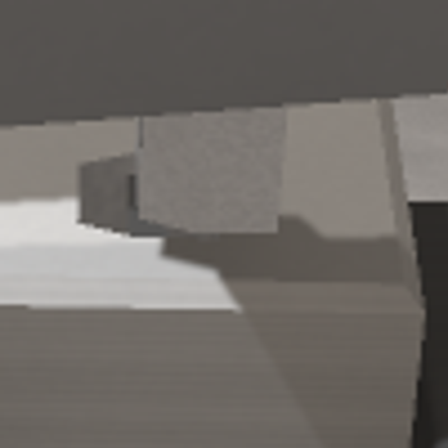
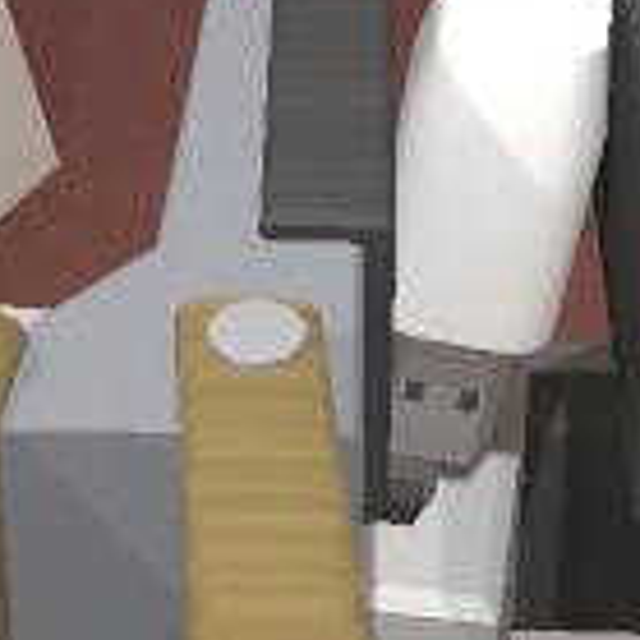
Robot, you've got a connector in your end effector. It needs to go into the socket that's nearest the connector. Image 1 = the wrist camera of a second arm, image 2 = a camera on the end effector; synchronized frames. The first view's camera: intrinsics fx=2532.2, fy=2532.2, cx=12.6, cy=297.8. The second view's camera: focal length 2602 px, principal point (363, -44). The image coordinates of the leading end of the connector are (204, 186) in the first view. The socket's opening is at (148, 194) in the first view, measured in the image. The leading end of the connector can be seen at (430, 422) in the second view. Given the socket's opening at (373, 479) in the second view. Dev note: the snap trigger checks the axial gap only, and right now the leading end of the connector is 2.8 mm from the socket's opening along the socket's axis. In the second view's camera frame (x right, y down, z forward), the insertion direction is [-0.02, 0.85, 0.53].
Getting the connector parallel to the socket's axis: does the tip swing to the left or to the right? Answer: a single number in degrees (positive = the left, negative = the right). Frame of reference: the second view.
-8

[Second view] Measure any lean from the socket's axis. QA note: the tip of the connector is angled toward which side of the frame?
Left

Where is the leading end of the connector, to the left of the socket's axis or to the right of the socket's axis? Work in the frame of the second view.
right

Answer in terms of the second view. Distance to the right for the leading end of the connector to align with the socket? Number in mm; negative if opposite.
-4

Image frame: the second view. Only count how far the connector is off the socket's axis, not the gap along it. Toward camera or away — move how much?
3 mm toward the camera.

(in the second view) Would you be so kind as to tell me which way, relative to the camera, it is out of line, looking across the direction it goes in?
Away from the camera
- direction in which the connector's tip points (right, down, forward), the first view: [0.01, 0.72, 0.70]
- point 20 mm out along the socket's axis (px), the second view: (380, 239)
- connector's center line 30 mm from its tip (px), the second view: (516, 56)
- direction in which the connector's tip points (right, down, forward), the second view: [-0.16, 0.83, 0.54]
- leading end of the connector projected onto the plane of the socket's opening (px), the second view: (429, 454)
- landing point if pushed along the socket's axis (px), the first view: (202, 229)

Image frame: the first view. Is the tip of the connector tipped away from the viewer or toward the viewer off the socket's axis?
away

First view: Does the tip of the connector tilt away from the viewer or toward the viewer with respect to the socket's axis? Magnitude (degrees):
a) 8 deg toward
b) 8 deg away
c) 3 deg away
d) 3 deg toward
b
